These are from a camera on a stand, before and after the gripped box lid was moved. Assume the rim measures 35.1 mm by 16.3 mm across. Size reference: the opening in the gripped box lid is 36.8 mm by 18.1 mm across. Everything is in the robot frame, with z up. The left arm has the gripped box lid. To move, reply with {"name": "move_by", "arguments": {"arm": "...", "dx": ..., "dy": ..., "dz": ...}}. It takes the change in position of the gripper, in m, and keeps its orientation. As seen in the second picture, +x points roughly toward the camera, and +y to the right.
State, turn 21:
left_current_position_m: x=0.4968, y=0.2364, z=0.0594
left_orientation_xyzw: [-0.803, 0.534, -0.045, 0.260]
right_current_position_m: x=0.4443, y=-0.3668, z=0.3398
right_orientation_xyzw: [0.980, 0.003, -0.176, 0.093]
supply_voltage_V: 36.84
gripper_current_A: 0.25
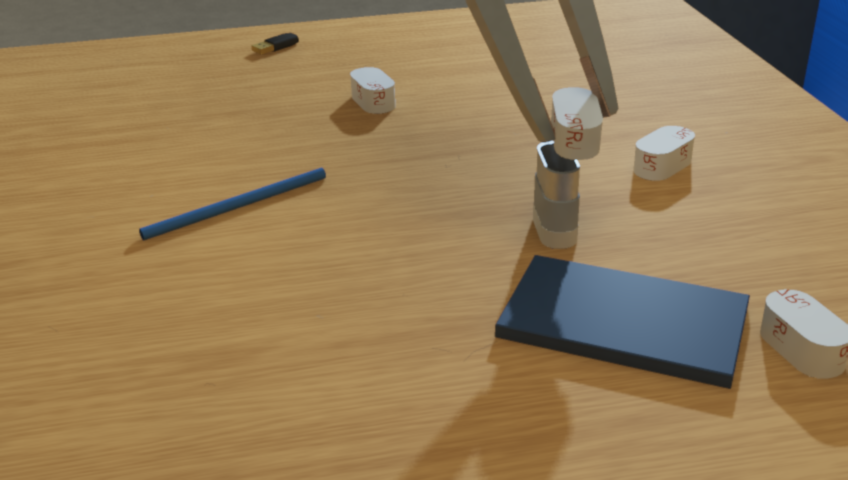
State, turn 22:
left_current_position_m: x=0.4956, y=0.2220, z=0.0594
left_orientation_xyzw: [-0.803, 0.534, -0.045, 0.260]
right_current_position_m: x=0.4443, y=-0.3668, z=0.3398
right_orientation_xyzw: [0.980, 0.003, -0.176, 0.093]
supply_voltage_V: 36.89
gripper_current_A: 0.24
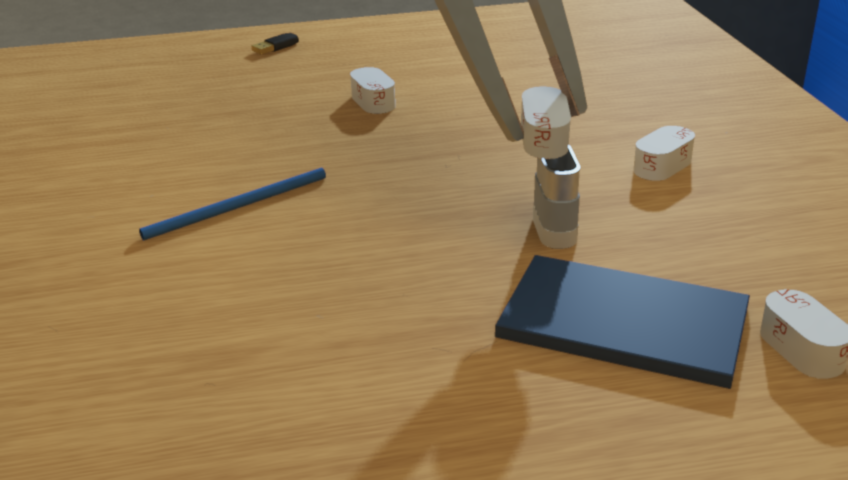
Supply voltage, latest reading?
36.89 V

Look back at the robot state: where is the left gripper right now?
x=0.4956, y=0.2220, z=0.0594

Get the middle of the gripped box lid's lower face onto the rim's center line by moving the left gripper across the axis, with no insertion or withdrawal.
{"name": "move_by", "arguments": {"arm": "left", "dx": 0.0008, "dy": 0.0071, "dz": 0.0000}}
